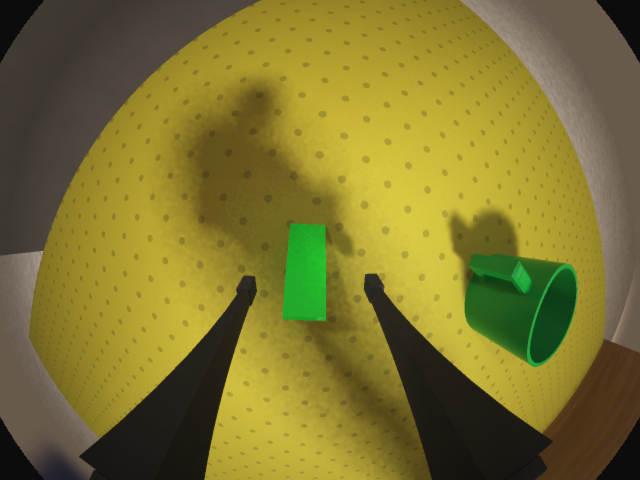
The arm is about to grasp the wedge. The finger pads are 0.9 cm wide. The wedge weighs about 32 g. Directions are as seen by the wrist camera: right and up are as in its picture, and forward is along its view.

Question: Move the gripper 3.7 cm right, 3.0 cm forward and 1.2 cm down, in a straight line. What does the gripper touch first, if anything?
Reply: The wedge

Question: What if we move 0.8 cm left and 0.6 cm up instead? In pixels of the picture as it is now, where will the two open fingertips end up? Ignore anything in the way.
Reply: (243, 273) and (351, 272)
